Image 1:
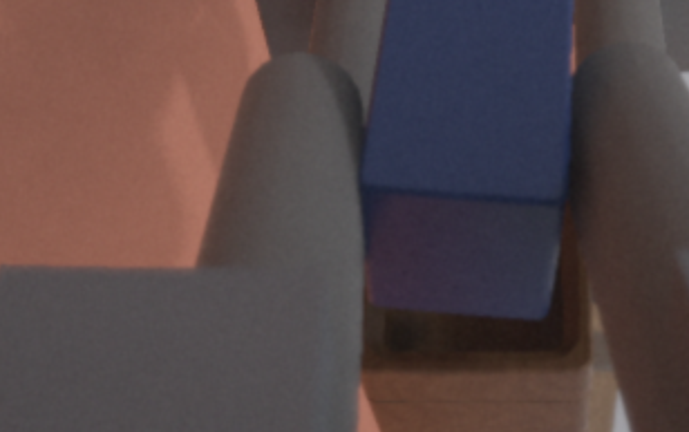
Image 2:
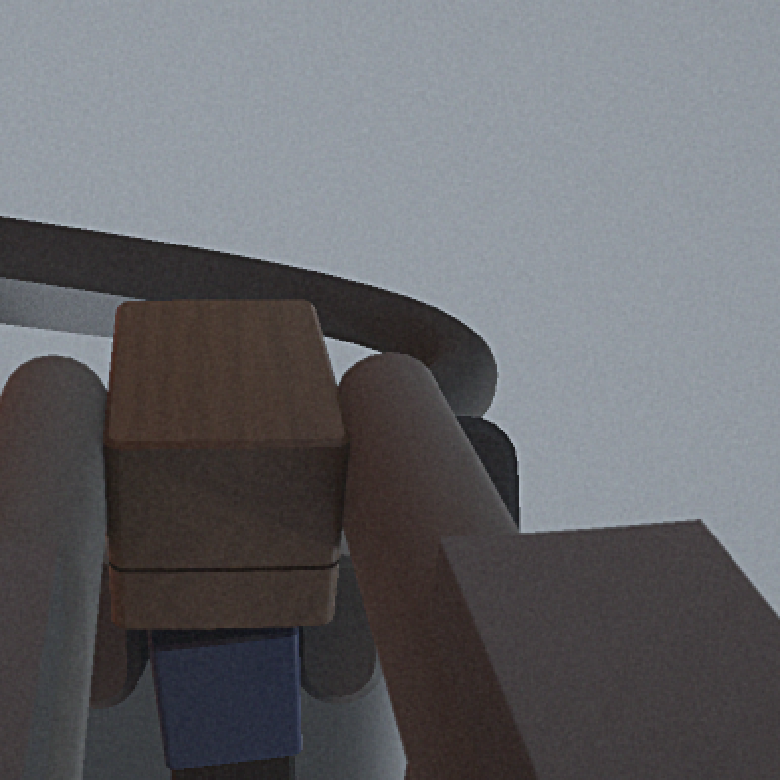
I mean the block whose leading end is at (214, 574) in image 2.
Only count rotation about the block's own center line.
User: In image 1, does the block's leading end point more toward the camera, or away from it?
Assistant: away
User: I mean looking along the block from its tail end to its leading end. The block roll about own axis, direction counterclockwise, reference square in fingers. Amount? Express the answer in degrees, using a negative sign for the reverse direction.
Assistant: -8
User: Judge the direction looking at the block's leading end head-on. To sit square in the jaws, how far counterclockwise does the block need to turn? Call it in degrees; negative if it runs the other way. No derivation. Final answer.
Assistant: -8
